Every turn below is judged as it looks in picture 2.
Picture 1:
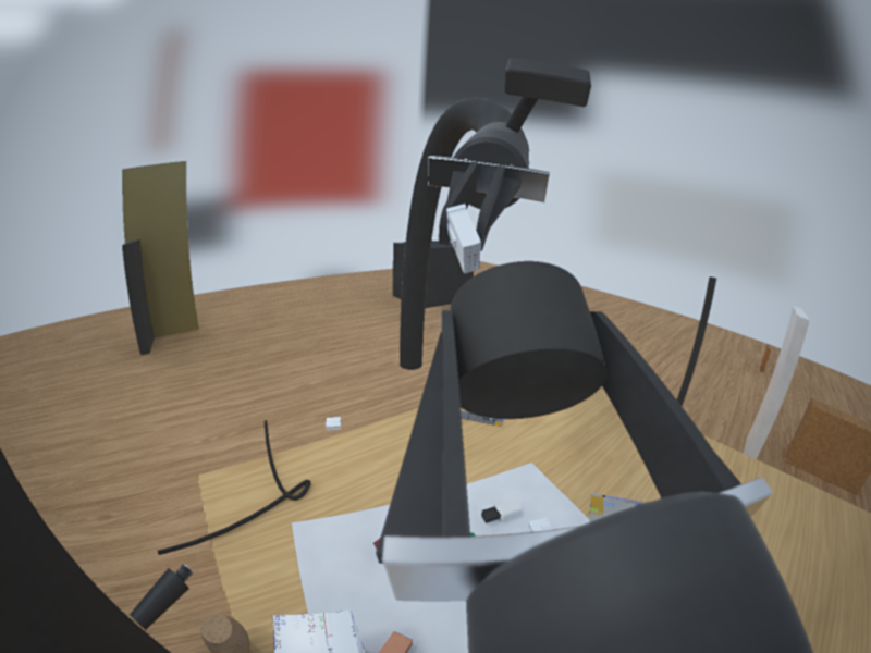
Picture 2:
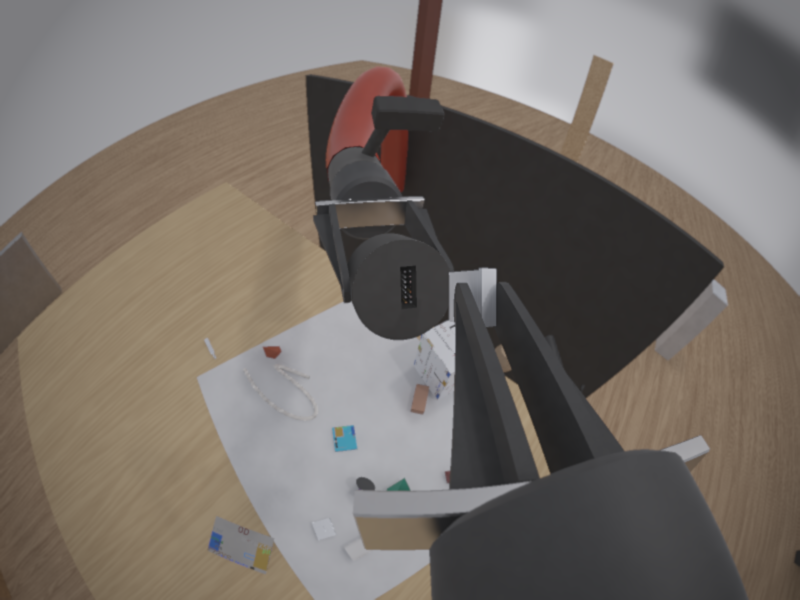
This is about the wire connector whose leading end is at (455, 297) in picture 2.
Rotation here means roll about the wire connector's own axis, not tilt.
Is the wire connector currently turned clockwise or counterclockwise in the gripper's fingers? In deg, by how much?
0°
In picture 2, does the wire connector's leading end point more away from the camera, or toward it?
away
